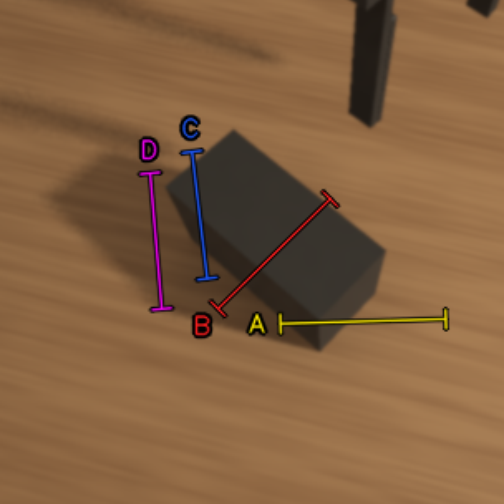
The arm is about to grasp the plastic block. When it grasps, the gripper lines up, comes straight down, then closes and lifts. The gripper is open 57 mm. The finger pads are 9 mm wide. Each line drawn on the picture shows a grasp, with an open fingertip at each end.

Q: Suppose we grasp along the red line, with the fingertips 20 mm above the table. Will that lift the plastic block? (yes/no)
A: yes
